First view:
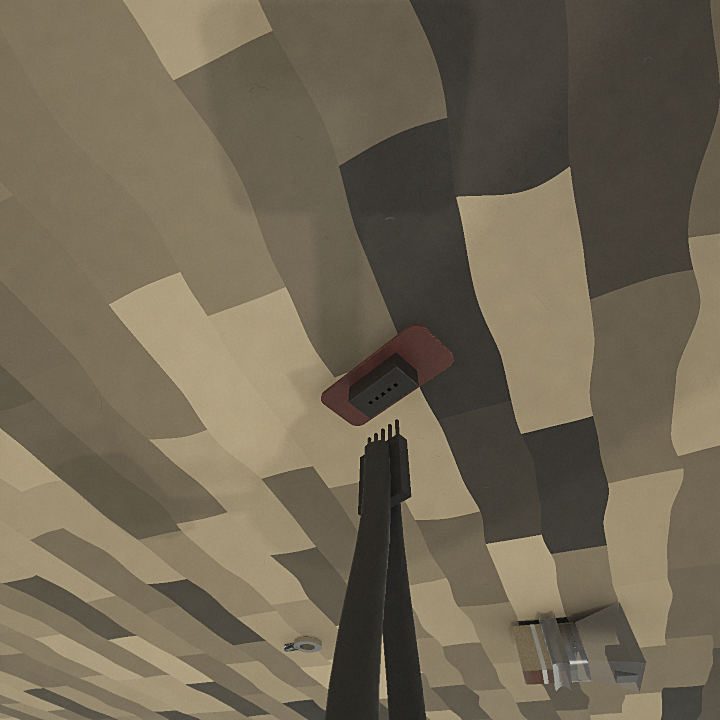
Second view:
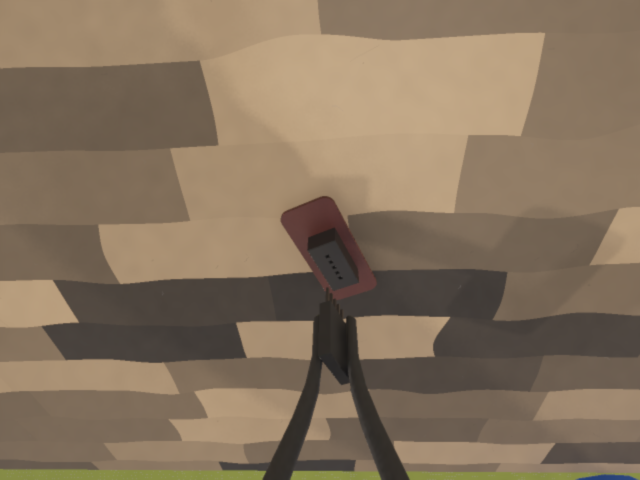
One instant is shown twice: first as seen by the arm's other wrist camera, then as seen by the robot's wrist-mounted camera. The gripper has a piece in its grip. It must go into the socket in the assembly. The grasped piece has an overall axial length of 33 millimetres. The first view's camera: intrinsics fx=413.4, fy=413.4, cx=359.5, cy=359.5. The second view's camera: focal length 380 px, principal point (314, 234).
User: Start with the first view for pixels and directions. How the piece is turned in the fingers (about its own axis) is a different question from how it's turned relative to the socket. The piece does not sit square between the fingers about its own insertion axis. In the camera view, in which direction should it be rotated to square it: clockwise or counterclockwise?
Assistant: Clockwise
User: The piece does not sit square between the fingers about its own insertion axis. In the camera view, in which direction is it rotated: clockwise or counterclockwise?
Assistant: Counterclockwise
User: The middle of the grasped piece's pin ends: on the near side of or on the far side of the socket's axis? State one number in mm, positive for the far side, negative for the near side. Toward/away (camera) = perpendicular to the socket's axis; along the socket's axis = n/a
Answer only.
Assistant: 0.0
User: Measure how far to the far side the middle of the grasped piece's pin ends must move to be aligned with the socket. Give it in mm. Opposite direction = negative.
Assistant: 0.0
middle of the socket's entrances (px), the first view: (382, 394)
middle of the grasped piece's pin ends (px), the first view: (382, 429)
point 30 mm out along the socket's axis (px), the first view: (383, 450)
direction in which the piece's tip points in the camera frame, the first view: [0.03, -0.59, 0.80]
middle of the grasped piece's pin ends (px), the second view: (334, 299)
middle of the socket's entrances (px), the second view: (334, 267)
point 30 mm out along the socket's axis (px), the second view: (335, 319)
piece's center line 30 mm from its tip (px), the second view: (335, 363)
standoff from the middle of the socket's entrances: 19.8 mm
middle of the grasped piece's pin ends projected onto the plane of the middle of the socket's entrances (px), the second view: (334, 267)
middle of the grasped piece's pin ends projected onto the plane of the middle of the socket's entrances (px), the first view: (382, 394)
